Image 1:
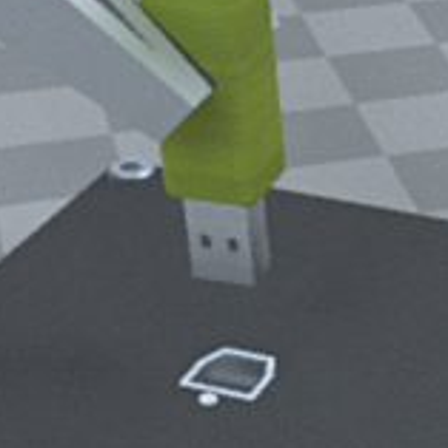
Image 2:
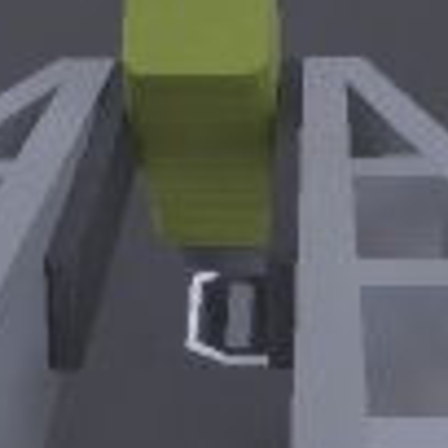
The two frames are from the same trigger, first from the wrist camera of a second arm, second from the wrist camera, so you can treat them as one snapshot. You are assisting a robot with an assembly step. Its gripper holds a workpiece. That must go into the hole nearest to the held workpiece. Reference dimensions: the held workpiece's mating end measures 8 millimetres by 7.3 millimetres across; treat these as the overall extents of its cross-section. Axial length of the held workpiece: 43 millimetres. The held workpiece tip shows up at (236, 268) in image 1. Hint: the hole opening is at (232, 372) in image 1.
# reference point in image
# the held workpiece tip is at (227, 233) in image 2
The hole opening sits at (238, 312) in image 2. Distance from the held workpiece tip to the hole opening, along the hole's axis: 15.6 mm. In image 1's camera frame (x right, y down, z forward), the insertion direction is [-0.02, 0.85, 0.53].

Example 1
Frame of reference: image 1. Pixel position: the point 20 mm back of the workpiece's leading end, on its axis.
(219, 122)

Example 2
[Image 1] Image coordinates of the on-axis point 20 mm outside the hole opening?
(222, 235)

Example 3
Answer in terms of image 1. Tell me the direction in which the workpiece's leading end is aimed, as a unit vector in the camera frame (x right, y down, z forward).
[0.01, 0.84, 0.54]

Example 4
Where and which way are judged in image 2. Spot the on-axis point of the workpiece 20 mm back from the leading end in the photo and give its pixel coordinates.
(215, 140)

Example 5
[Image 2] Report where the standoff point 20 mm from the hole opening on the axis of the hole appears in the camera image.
(223, 230)

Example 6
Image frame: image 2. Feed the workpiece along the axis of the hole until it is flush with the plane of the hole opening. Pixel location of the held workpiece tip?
(238, 297)

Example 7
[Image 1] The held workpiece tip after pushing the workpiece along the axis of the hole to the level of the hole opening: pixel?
(244, 374)

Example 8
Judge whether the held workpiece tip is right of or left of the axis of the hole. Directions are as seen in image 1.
Right

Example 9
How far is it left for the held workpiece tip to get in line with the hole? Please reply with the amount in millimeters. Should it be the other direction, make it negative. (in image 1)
1.4

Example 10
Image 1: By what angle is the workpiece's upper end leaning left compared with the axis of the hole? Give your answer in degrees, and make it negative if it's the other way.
1.9
